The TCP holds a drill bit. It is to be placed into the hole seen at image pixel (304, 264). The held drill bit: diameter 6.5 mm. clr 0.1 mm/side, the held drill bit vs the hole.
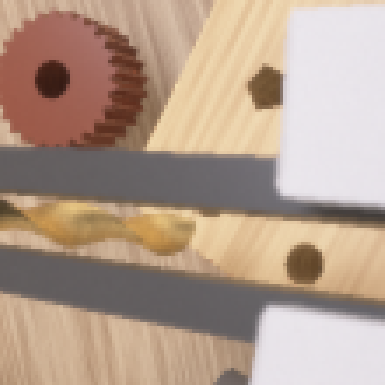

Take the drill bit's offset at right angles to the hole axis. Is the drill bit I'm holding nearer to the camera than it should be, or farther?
It's farther than it should be.
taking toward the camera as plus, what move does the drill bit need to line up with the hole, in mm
+14 mm
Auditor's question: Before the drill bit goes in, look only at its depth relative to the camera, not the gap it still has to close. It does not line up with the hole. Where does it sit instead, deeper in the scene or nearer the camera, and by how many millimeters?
Deeper in the scene, 14 mm
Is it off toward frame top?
Yes
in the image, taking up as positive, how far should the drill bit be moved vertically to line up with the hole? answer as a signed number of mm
-2 mm
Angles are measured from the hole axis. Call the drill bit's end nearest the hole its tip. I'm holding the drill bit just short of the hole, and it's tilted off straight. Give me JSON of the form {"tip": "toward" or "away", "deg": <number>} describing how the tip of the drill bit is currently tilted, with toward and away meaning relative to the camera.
{"tip": "toward", "deg": 22}
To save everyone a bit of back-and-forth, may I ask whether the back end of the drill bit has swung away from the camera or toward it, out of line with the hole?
Away
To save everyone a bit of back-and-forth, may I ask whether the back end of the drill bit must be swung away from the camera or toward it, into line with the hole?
Toward
